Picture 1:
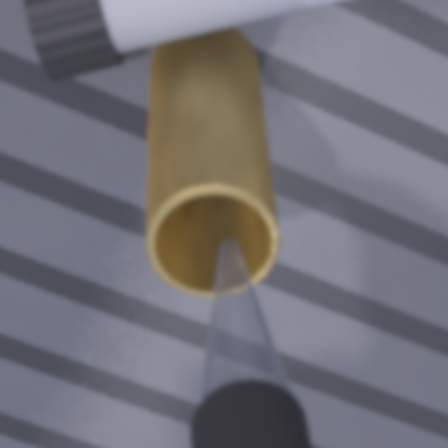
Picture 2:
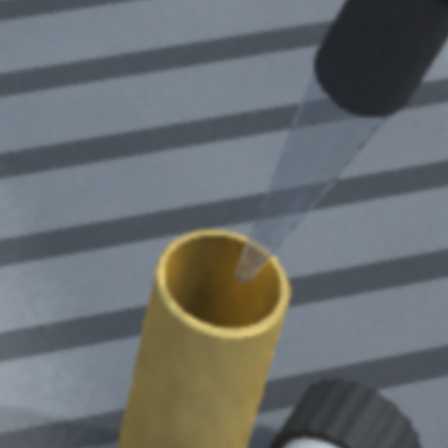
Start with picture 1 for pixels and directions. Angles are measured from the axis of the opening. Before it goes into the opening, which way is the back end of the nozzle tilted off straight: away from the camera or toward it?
The back end is tilted 10.7° toward the camera.
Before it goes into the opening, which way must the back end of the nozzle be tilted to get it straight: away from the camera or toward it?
The back end must be tilted 10.7° away from the camera.
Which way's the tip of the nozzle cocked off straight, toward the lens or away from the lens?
Away
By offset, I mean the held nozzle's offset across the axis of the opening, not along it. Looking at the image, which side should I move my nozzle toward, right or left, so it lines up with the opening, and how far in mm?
Left, 2 mm
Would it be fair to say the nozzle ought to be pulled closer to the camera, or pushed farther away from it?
pushed
